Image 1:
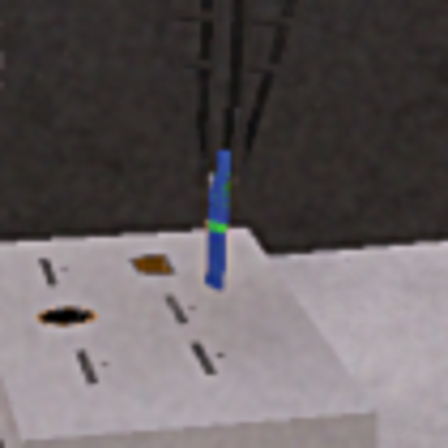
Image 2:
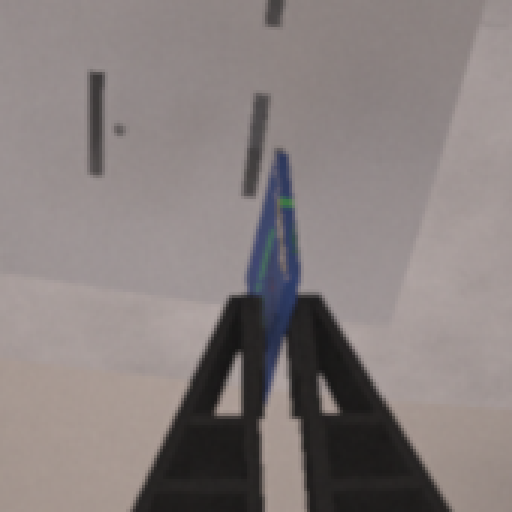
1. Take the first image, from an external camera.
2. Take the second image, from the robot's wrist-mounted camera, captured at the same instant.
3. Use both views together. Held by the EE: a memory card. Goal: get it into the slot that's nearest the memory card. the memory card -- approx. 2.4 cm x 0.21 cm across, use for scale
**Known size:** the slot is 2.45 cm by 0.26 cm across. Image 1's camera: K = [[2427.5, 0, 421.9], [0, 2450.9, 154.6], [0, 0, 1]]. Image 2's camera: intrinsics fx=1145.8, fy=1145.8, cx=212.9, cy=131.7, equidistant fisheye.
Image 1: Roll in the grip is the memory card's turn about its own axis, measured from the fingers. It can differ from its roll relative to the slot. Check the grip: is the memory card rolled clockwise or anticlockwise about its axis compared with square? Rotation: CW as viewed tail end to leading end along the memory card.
clockwise
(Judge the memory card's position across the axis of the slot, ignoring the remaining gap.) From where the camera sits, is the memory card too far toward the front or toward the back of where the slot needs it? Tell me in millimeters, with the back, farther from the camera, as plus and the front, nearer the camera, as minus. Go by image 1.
+2.1 mm
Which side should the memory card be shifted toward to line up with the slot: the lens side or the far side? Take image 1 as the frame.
the lens side
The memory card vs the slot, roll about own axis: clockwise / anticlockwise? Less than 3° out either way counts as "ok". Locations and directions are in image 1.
clockwise
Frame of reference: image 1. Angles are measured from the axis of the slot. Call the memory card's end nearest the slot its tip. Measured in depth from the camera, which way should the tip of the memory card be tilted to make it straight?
Away from the camera
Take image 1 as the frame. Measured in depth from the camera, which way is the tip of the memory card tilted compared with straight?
Toward the camera
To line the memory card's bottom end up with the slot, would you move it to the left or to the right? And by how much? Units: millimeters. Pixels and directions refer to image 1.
left, 2.8 mm
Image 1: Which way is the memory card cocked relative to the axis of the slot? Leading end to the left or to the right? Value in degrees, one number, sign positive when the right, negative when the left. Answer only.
-3.1
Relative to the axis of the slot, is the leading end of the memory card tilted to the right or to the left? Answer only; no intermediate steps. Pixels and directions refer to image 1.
left
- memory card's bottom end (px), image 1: (214, 287)
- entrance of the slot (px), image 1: (203, 358)
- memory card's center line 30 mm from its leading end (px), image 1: (220, 159)
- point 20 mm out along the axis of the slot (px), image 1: (202, 276)
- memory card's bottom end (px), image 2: (266, 215)
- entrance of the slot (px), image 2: (255, 148)
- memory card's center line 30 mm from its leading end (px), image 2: (274, 336)
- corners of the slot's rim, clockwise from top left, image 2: (254, 93), (271, 95), (255, 198), (241, 196)
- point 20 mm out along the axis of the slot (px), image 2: (243, 235)
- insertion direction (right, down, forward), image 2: [0.12, -0.68, 0.72]
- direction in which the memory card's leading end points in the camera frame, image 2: [0.00, -0.50, 0.87]
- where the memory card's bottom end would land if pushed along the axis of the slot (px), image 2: (274, 143)
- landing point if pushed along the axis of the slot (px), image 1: (215, 355)
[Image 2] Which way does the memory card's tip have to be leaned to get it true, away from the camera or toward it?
Toward
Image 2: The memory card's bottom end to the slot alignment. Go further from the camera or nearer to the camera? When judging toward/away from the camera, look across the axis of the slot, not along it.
further
